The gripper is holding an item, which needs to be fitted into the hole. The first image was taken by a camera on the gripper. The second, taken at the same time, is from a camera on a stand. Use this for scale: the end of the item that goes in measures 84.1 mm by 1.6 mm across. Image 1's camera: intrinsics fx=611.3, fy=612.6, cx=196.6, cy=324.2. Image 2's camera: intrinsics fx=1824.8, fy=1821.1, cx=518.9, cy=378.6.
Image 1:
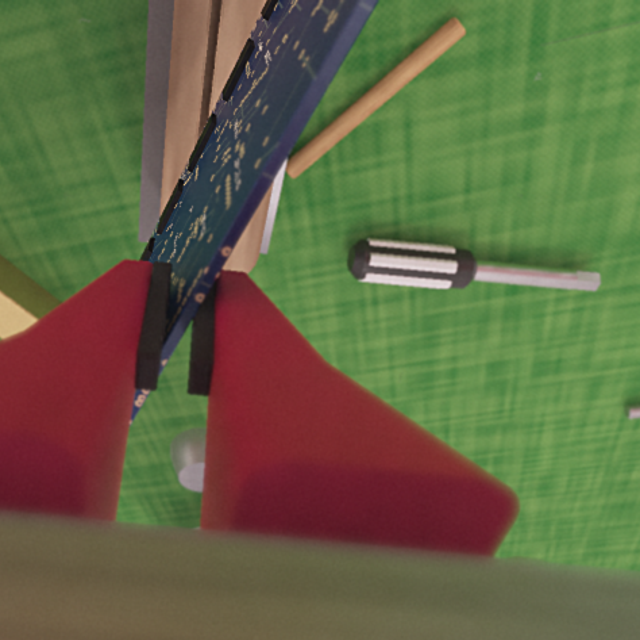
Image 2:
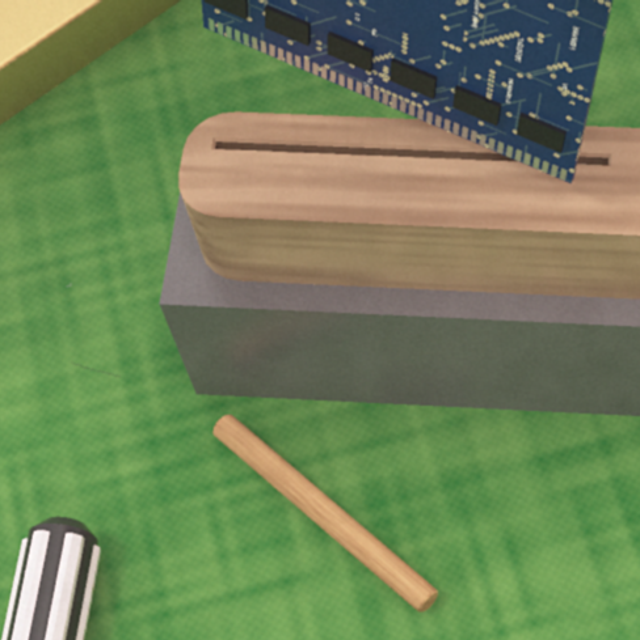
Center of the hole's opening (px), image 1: (205, 104)
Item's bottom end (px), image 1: (196, 151)
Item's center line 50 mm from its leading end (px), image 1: (184, 268)
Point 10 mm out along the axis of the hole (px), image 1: (205, 123)
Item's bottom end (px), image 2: (386, 102)
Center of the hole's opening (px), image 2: (410, 151)
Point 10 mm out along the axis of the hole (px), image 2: (406, 124)
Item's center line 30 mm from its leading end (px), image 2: (392, 7)
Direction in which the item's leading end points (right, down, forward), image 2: [-0.10, 0.48, 0.87]
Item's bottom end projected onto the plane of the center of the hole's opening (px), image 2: (393, 145)
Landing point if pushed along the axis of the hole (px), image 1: (197, 120)
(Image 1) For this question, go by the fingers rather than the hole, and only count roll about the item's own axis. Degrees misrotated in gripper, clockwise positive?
+20°
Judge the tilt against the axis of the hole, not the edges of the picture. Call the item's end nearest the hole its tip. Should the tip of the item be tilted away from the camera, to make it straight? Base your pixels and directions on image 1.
No
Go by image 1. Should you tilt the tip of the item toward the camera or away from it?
toward
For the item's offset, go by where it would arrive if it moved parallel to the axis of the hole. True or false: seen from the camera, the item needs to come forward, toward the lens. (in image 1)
True
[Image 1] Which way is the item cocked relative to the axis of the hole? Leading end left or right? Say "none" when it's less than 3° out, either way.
none
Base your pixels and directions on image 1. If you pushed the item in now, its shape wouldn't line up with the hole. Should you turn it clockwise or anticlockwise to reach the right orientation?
Turn it anticlockwise.
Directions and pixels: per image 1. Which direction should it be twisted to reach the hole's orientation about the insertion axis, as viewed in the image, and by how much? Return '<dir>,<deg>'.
counterclockwise,20
